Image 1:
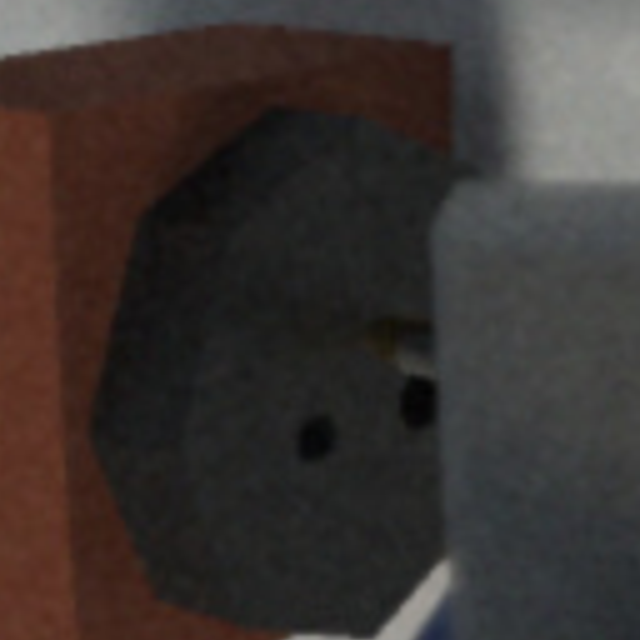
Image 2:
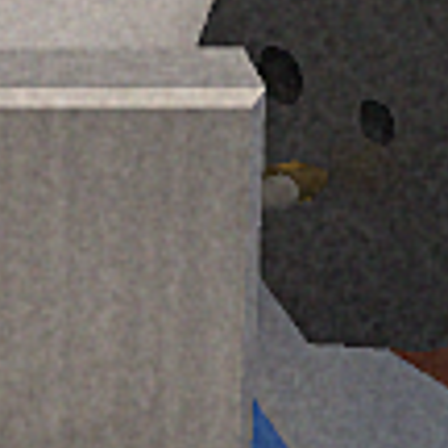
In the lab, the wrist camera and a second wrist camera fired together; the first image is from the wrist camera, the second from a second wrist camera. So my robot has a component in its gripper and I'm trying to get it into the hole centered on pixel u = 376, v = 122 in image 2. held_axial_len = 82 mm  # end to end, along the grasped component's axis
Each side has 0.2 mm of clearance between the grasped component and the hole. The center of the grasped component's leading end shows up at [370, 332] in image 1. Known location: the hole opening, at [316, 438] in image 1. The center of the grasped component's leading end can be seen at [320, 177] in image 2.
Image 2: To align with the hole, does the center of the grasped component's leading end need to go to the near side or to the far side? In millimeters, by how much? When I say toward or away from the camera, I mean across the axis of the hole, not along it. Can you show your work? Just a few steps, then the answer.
Image 2: leading end at [320, 177], hole at [376, 122]
Image 1: leading end at [370, 332], hole at [316, 438]
Let g be the gap along the axis, d the offset away from image 2's camera, and s the offset downward in image 2
s ≈ 4.3 mm
In image 2 it looks 6.6 mm out along the axis: 0.77 g + 0.63 d - 0.01 s = 6.6
In image 1 it looks -10.1 mm across the axis (down is positive): -0.76 d - 0.65 s = -10.1
Solving: g = 0.8 mm, d = 9.6 mm
=> Near side, 9.6 mm
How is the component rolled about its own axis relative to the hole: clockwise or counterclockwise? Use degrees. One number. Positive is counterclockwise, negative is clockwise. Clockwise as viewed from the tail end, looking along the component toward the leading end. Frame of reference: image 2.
7
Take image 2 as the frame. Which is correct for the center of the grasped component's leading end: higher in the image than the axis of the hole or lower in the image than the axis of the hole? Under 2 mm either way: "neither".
Lower
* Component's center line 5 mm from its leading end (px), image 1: [414, 342]
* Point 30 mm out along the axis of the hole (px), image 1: [609, 507]
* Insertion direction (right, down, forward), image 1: [-0.88, -0.11, 0.46]
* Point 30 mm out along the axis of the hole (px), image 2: [118, 168]
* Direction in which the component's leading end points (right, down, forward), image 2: [0.87, -0.12, 0.47]
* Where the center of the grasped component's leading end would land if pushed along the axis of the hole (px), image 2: [325, 176]
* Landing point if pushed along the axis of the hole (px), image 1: [363, 331]
